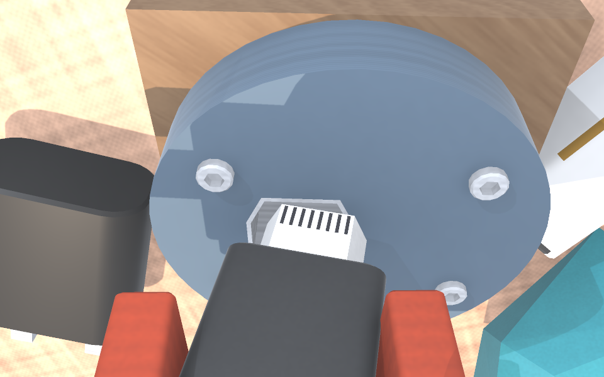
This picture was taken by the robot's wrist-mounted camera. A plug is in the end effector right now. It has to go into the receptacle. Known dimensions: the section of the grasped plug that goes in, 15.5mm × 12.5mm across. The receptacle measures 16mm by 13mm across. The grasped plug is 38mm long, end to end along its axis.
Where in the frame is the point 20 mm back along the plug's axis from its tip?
(288, 351)

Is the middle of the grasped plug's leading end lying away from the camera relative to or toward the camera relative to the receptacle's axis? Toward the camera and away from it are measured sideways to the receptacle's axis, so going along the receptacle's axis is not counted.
Toward

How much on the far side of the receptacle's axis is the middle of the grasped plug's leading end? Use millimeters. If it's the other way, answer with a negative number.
-2.1

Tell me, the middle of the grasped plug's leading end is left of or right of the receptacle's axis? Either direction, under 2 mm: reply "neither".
Right

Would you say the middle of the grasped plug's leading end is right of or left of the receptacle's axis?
Right

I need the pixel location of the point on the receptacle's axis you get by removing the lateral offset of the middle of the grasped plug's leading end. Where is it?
(299, 243)

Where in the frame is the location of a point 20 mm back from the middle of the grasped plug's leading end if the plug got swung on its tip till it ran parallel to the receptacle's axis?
(313, 353)

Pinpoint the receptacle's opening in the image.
(300, 229)

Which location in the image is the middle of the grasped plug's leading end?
(316, 235)

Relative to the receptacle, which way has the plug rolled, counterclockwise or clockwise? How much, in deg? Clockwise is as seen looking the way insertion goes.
Clockwise, 1 degree

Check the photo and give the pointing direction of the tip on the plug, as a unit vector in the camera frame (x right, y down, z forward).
[0.20, -0.69, 0.70]

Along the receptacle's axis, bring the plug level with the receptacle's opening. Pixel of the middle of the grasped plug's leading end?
(316, 221)

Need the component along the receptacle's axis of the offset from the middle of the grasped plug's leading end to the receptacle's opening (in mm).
2.9 mm

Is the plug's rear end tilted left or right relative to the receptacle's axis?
Left

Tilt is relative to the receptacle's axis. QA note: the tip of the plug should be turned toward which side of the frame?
Left

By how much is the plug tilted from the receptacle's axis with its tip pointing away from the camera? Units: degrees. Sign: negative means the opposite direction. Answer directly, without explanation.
0
